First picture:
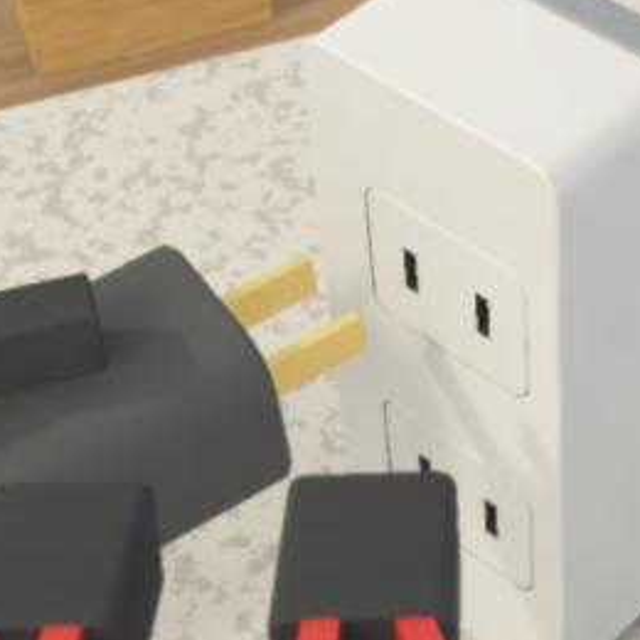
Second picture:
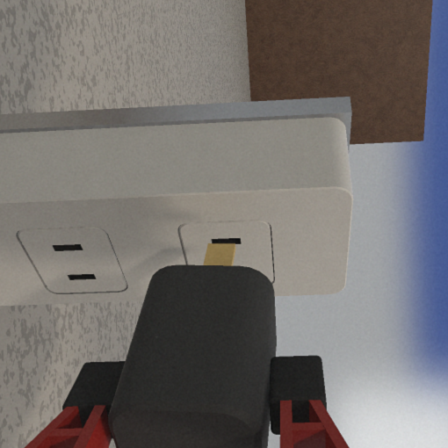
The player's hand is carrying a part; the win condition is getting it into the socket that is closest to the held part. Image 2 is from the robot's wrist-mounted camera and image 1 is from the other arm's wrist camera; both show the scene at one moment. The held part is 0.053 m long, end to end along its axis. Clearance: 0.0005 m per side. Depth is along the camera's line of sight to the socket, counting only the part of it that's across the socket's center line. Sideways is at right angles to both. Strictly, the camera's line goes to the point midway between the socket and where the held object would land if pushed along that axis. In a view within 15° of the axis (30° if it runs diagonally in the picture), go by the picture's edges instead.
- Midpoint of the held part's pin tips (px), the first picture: [338, 299]
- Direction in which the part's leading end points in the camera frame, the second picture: [0.09, -0.68, 0.73]
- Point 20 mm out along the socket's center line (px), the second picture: [226, 323]
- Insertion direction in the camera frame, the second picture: [0.00, -0.83, 0.55]
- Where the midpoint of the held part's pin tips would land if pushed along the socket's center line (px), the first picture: [392, 259]
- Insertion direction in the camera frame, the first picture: [0.70, -0.52, 0.49]
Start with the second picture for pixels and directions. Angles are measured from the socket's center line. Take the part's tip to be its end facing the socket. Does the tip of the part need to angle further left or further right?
Further left
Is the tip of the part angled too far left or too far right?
Too far right
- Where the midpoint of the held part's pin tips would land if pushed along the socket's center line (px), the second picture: [225, 233]
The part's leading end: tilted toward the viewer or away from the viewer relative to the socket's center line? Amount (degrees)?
13 degrees away
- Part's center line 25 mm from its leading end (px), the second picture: [209, 343]
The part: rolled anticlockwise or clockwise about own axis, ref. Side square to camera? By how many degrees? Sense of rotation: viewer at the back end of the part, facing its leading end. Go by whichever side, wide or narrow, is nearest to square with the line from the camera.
13 degrees anticlockwise
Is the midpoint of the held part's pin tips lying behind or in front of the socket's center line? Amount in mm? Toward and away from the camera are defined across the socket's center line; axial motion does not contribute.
9.6 mm in front
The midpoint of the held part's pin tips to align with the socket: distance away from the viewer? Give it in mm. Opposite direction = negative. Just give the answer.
9.6
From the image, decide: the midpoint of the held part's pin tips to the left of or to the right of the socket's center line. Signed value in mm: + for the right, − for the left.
-1.0
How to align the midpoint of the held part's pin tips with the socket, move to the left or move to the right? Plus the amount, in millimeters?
1.0 mm right
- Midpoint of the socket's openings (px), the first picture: [446, 293]
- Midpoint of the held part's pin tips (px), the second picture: [224, 266]
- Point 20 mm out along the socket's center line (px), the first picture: [336, 378]
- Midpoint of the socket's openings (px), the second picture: [228, 256]
